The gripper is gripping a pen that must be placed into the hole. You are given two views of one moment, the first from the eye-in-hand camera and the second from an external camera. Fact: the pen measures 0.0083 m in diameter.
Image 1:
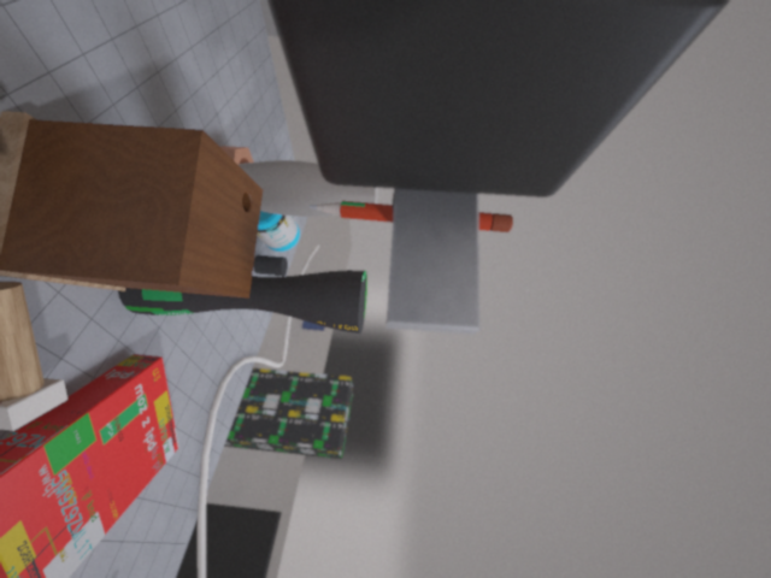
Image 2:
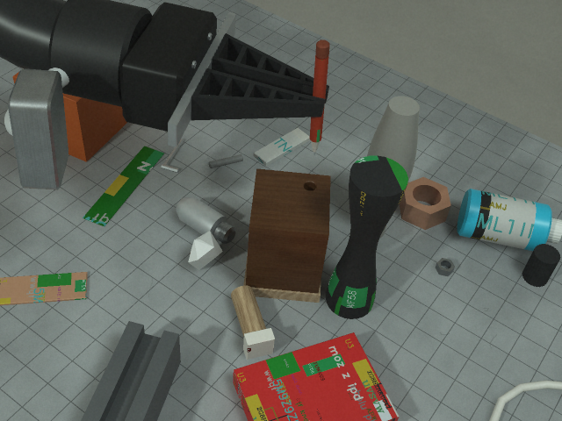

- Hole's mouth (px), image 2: (309, 185)
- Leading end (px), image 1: (309, 206)
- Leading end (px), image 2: (314, 155)
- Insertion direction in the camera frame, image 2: [-0.07, 0.68, 0.73]
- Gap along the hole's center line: 30.8 mm
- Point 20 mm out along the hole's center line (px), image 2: (312, 166)
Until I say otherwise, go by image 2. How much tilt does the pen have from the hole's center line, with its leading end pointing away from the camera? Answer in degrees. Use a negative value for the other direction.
2
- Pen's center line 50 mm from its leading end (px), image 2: (318, 100)
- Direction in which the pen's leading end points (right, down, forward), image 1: [-0.99, -0.11, 0.10]
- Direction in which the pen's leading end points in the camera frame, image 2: [-0.02, 0.66, 0.75]
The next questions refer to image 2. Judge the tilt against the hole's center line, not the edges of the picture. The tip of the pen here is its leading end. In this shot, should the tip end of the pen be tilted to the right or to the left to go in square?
It should be tilted to the left.
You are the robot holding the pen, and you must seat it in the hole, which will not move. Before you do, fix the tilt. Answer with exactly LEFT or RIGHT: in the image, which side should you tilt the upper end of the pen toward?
RIGHT
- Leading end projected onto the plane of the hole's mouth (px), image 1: (247, 202)
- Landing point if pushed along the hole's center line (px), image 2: (309, 185)
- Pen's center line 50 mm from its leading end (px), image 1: (411, 215)
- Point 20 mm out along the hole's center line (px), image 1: (287, 205)
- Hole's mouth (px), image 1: (247, 202)
